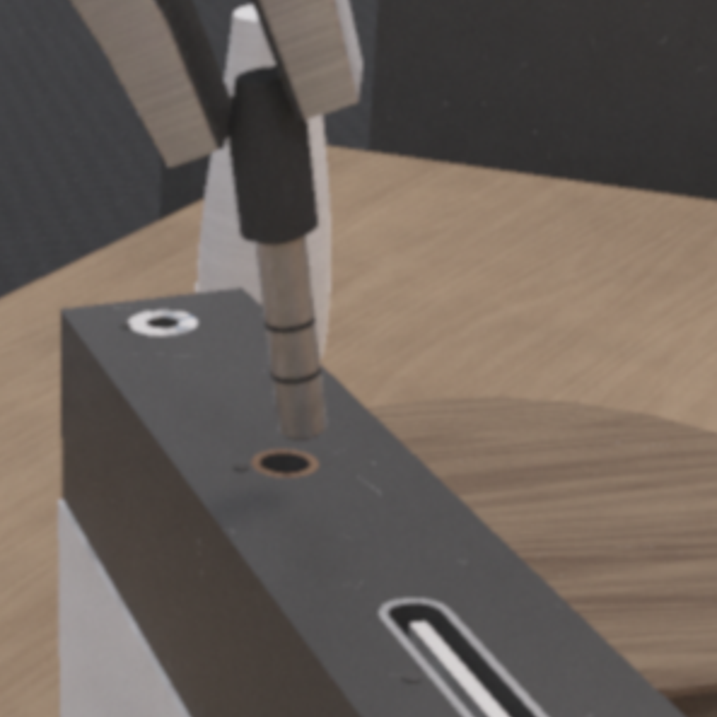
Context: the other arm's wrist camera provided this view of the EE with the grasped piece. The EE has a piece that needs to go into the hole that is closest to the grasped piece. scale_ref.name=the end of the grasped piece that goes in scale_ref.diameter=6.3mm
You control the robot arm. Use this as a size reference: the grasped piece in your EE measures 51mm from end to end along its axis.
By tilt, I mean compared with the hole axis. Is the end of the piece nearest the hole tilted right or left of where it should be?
right
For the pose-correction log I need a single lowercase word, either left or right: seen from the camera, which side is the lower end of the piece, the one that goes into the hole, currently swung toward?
right
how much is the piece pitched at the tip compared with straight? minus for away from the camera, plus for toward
-3°
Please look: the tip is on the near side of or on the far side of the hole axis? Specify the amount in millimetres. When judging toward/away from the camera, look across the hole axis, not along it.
near side, 7 mm
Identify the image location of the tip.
(303, 433)
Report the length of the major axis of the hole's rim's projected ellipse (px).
52 px
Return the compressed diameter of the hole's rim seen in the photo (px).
21 px
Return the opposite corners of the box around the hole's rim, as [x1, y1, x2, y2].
[259, 452, 310, 474]
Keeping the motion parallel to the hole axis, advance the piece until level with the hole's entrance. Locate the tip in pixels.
(300, 485)
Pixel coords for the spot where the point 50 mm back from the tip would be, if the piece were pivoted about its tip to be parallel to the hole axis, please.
(322, 67)
